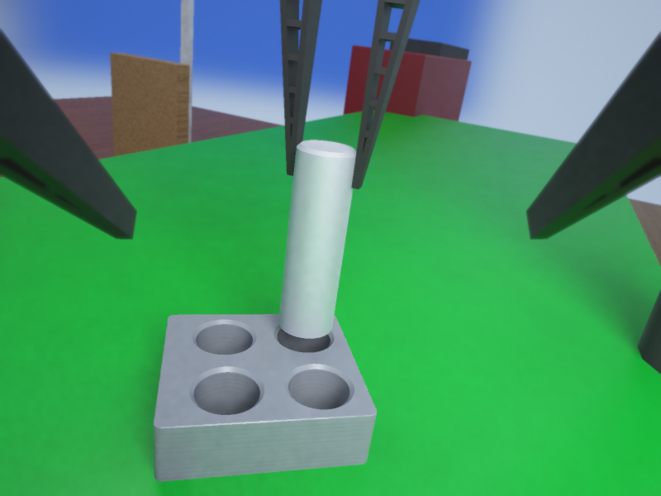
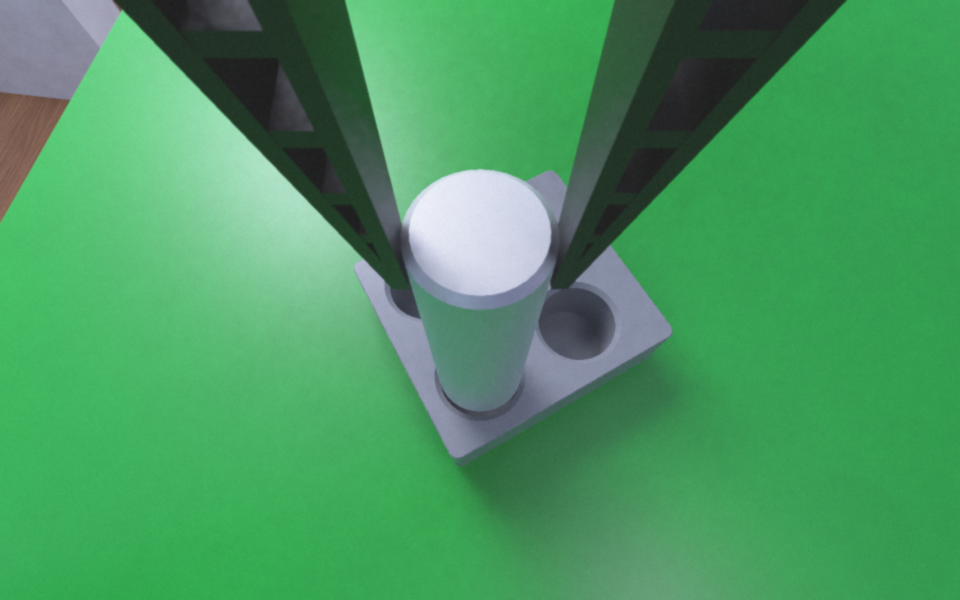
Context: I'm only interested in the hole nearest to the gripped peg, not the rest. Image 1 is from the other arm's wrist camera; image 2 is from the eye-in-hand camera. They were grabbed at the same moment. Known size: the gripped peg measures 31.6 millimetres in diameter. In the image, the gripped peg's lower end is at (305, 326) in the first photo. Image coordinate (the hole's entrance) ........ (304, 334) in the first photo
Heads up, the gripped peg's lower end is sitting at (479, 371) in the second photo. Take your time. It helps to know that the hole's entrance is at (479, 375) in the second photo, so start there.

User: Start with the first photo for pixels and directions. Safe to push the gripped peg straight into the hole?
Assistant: Yes. It's lined up and straight, so slide it straight in.
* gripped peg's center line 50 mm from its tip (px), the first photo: (315, 248)
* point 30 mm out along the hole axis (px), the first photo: (309, 290)
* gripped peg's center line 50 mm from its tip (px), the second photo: (479, 327)
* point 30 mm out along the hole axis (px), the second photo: (479, 353)
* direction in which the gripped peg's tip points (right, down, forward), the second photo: [0.00, 0.38, 0.92]
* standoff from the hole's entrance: 6.0 mm
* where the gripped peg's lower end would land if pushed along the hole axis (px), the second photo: (479, 375)
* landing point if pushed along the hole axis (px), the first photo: (304, 334)
